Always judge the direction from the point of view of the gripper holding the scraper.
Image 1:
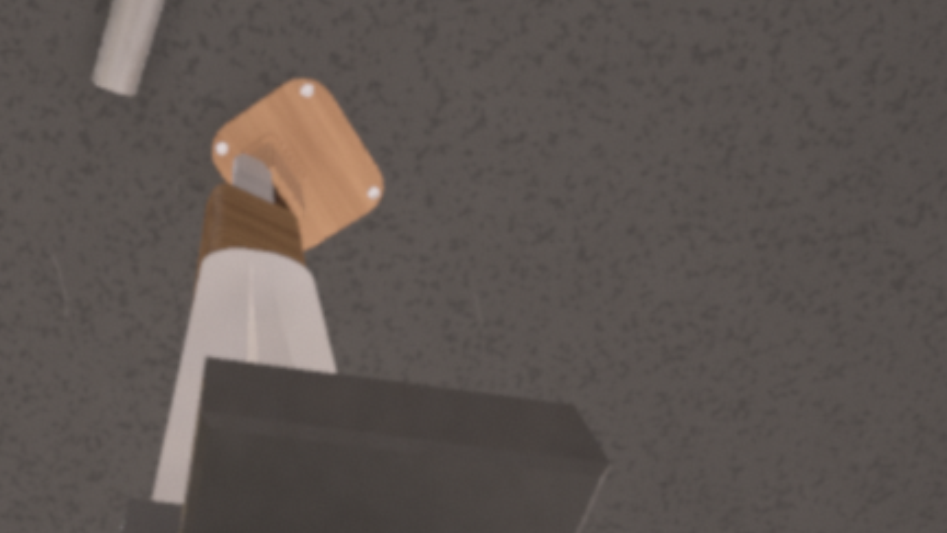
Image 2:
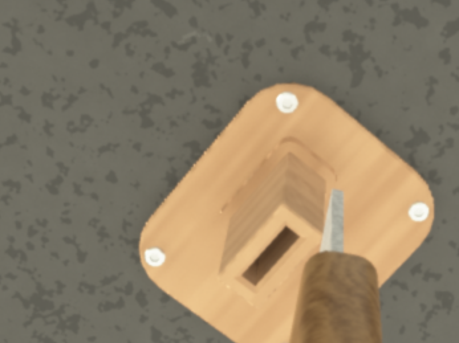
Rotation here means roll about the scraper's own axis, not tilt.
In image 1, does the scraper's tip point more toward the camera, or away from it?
away

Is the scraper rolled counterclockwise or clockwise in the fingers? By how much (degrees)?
17° clockwise
